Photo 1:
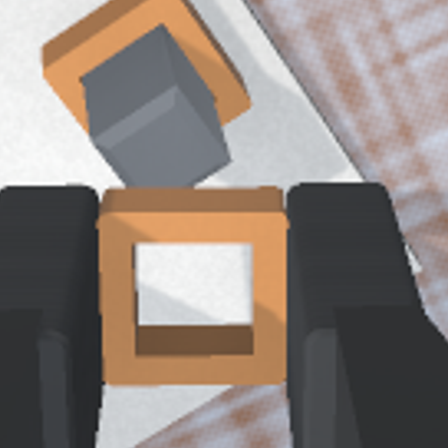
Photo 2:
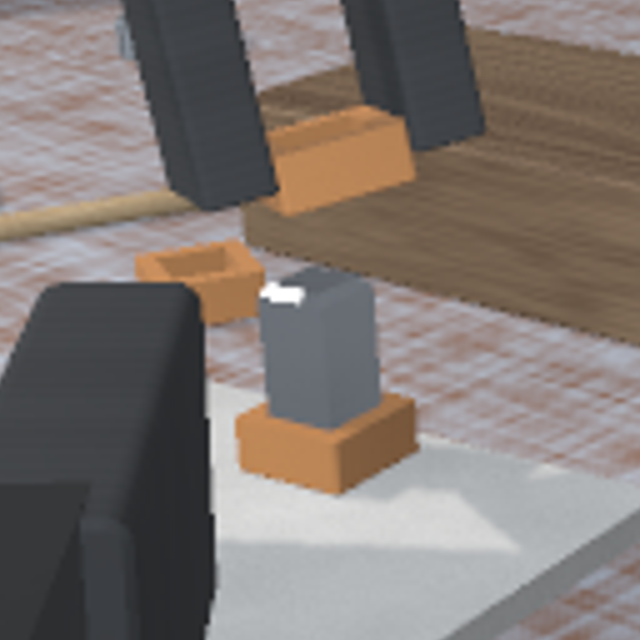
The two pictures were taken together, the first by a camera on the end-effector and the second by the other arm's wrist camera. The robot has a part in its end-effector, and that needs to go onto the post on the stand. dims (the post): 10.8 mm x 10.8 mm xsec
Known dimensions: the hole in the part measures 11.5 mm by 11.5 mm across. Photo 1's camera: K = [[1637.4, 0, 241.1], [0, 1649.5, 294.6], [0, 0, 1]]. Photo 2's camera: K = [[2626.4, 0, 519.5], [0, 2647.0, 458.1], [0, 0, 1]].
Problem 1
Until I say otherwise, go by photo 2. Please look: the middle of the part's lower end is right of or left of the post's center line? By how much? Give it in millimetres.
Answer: 3.4 mm right
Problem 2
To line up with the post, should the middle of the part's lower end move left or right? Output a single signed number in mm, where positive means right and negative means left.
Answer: -3.4
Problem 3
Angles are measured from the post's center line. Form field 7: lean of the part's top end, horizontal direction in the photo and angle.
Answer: Left, 8.5°
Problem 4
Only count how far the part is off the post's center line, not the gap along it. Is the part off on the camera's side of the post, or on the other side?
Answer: the camera's side
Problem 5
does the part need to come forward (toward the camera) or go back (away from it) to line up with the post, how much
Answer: back, 5.4 mm
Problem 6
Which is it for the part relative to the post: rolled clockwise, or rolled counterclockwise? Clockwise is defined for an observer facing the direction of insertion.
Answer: clockwise
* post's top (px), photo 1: [163, 157]
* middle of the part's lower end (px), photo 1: [194, 271]
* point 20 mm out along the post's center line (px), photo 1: [182, 248]
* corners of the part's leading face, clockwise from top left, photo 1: [102, 186], [284, 185], [283, 352], [108, 353]
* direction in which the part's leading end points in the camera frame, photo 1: [-0.02, -0.38, 0.92]
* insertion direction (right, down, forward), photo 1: [-0.13, -0.50, 0.86]
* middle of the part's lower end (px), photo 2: [333, 188]
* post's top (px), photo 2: [314, 279]
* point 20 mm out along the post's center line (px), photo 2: [301, 131]
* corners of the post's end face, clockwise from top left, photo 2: [270, 284], [310, 265], [358, 275], [318, 294]
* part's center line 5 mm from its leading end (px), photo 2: [324, 150]
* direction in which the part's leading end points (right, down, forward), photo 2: [0.21, 0.93, 0.31]
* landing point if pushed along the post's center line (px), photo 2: [341, 291]
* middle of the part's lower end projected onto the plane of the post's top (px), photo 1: [180, 208]
